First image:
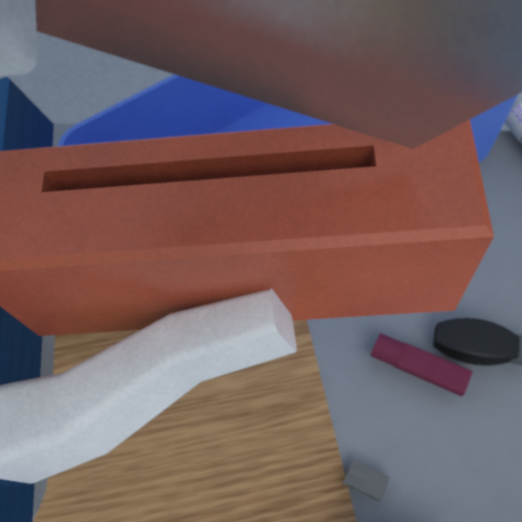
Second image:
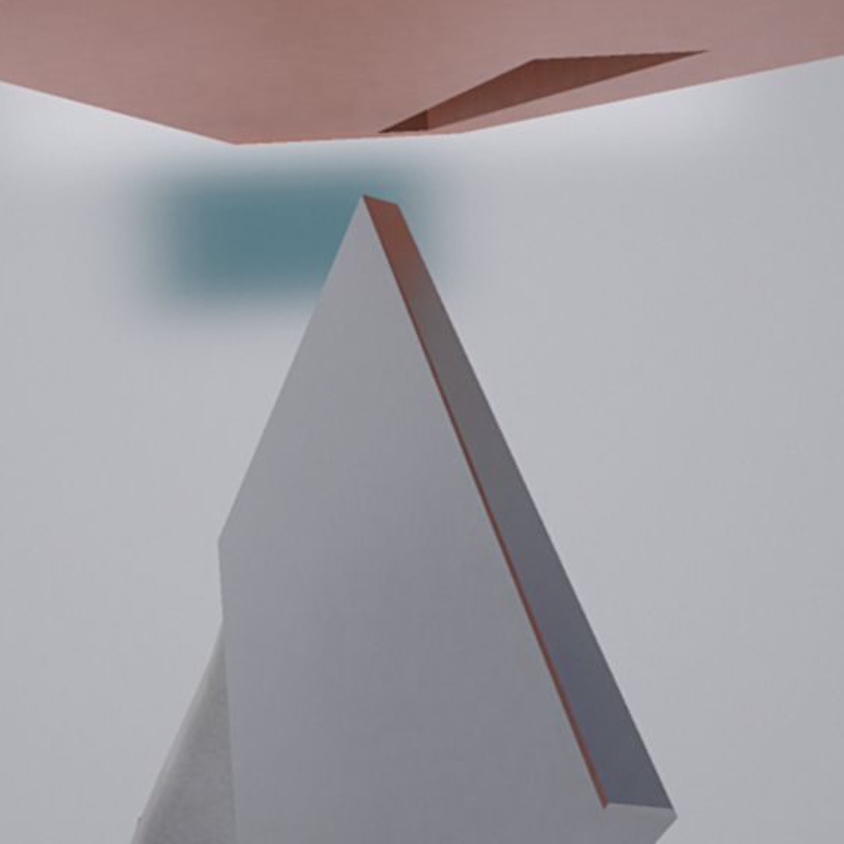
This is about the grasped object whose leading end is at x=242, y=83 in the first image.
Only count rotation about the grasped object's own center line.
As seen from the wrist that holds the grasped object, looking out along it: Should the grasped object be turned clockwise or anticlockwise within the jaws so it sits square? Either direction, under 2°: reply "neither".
anticlockwise
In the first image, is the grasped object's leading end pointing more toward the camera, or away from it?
away
